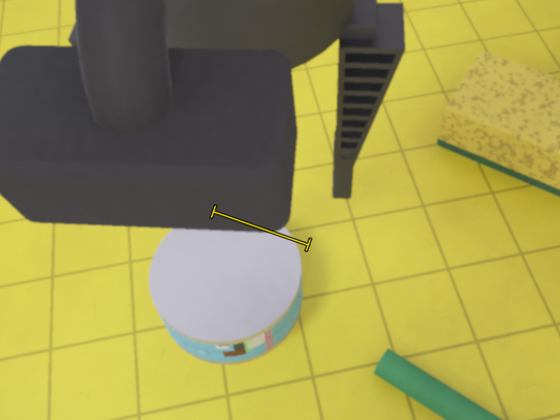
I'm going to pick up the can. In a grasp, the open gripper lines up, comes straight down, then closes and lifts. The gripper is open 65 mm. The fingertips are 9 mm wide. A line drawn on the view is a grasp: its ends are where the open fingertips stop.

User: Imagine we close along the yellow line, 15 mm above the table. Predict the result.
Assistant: It slips out as the fingers close.
